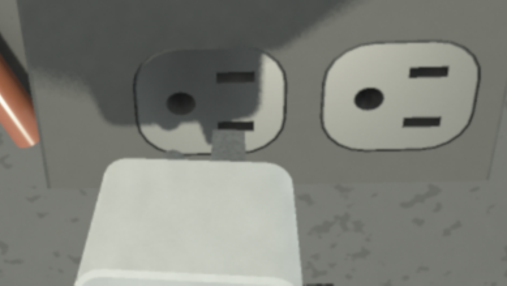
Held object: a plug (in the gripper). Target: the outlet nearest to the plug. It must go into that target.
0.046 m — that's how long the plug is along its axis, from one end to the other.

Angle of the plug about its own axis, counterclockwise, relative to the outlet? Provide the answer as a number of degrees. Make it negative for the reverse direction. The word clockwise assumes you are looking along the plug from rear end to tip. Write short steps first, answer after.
Across its tip, its midline runs from (162,158) to (244,160)
Matched to the outlet, that would run from (162,158) to (244,160)
So it's rolled about 0°
Final answer: 0
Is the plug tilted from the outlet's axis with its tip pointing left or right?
right
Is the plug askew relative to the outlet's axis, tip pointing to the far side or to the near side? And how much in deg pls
10 degrees to the far side
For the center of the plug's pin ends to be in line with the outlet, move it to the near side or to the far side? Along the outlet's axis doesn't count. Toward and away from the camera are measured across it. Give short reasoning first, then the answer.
Tip at (203,159), outlet at (210,103)
Gap along the axis ≈ 7.1 mm
Pushed straight in, it lands at (202,134)
Its miss has a component of 30.6 px to the far side
Scale that way ≈ 3.76 px/mm
Offset = 30.6 / 3.76 = 8.1 mm
Final answer: near side
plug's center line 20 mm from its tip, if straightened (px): (206,242)
